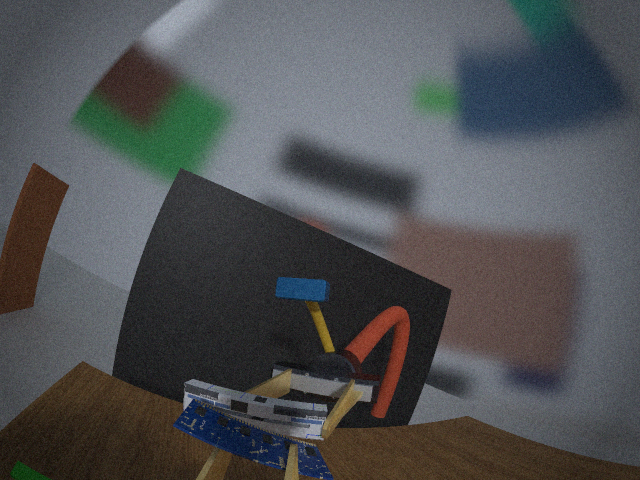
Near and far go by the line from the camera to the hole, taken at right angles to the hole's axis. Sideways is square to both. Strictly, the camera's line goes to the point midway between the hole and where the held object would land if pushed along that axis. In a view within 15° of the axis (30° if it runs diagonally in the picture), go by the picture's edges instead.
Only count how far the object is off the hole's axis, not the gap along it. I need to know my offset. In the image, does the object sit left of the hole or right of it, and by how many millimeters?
Right of it, 7.6 mm
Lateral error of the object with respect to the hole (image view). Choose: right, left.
Right
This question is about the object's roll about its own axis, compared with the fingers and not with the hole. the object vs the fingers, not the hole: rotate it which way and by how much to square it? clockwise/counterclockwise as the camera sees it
counterclockwise, 25°
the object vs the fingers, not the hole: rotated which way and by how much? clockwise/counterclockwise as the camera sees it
clockwise, 25°
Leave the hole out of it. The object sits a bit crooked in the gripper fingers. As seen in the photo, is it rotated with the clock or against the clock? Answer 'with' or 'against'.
with
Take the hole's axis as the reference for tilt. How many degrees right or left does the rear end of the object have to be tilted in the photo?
10° left.
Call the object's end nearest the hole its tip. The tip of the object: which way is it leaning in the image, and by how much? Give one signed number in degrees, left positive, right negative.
10°
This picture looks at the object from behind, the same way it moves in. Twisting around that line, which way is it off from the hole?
Clockwise.
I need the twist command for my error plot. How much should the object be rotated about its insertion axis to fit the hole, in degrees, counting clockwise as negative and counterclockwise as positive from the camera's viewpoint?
17°
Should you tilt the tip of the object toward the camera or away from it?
toward
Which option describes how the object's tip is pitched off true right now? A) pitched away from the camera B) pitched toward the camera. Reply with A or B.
A
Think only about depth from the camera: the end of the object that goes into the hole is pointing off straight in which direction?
Away from the camera
